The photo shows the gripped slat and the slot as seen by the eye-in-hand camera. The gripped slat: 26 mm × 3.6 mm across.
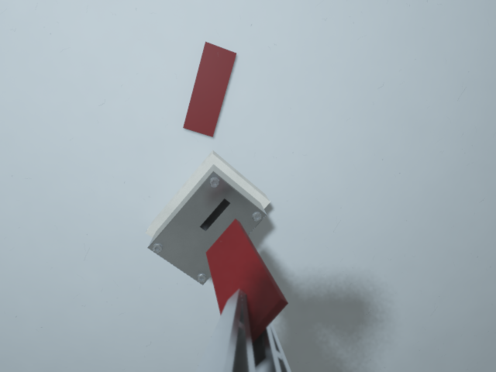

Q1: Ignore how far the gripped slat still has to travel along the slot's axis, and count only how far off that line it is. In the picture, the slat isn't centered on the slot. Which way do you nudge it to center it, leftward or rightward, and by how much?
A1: Leftward, 4.5 mm
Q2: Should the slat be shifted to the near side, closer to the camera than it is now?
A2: No
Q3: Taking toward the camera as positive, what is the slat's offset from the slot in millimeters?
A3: 2.4 mm
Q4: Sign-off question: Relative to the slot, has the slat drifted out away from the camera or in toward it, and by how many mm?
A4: In toward the camera, 2.4 mm
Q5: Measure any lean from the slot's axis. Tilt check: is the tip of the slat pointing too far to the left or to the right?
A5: left
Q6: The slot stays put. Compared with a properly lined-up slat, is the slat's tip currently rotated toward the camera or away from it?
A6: The tip is rotated 2° toward the camera.
